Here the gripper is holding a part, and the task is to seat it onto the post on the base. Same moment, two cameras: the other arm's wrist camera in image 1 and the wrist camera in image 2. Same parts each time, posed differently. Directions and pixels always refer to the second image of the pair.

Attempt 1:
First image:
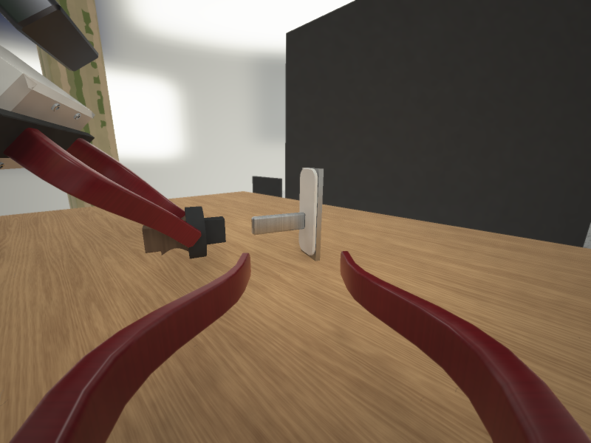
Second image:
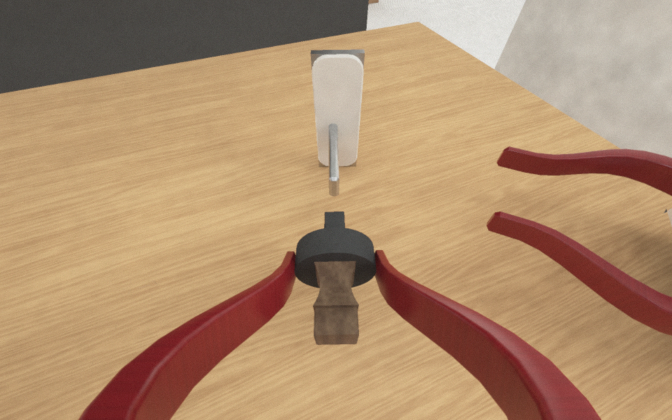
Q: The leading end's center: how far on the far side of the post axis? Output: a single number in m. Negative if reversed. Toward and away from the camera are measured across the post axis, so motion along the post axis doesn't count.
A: 0.0000
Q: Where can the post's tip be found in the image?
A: (334, 188)

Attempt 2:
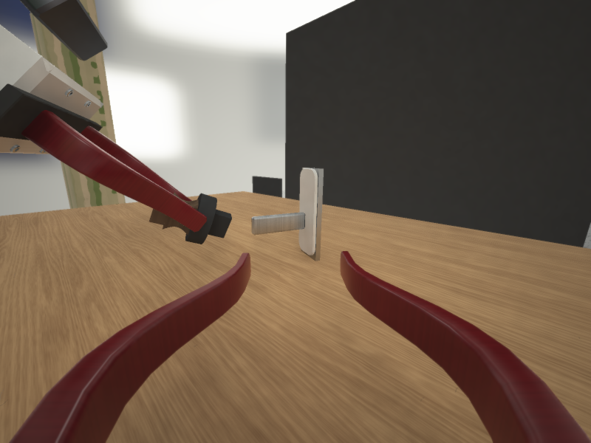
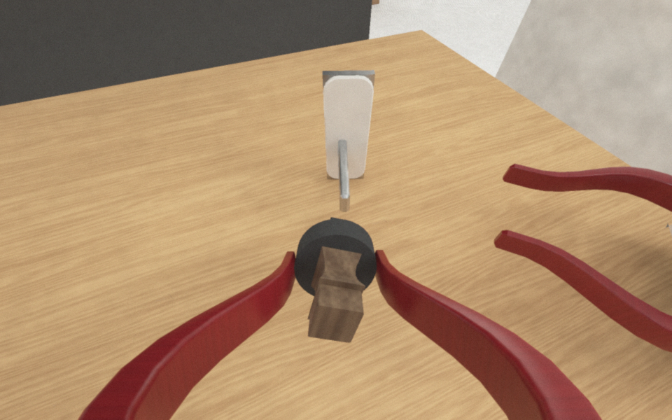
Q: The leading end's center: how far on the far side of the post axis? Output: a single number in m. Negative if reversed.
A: -0.0010
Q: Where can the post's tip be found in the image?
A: (344, 205)

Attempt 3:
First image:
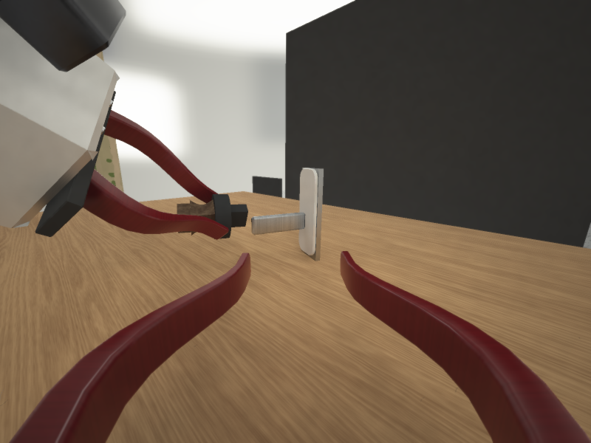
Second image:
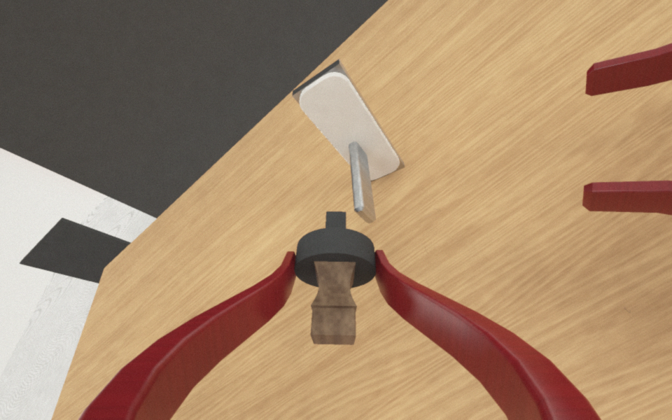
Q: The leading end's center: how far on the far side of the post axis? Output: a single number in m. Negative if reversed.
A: 0.0009
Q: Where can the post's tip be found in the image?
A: (365, 217)

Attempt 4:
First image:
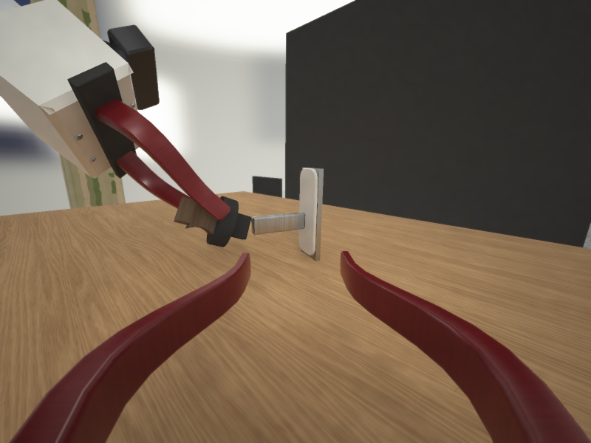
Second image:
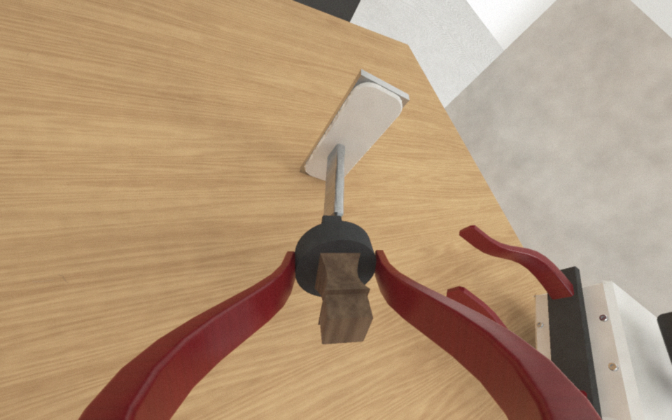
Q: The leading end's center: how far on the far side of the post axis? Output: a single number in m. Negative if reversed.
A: 0.0014
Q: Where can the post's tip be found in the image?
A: (332, 221)

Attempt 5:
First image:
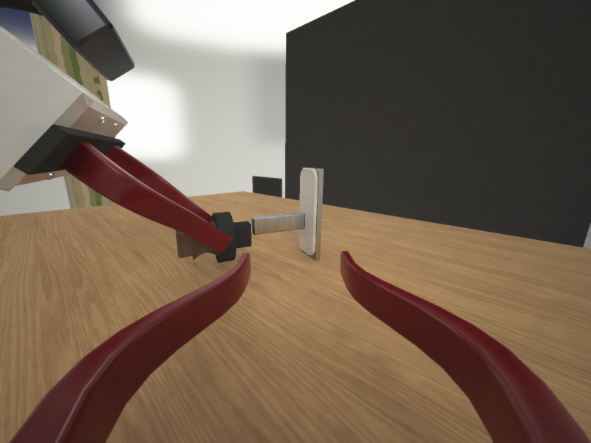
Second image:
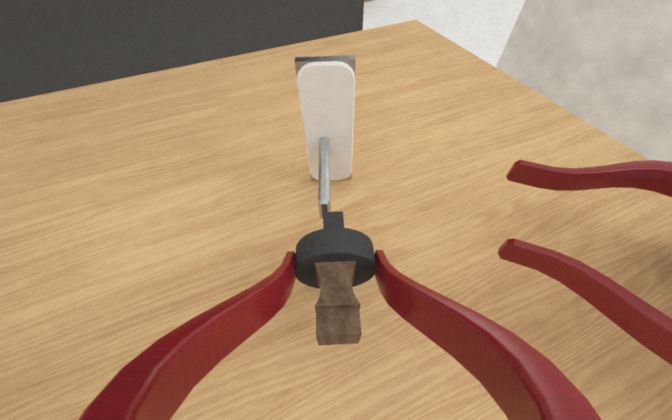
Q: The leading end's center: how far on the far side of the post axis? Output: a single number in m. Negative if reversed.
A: 0.0054
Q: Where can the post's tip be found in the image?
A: (324, 212)

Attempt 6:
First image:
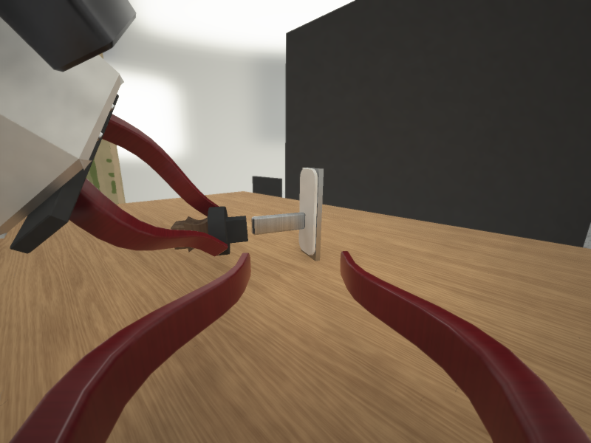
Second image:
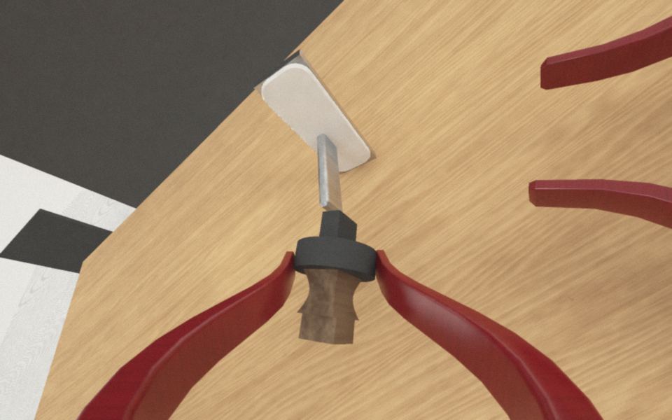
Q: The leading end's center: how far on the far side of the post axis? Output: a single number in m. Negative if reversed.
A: -0.0024
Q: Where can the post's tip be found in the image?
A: (331, 211)
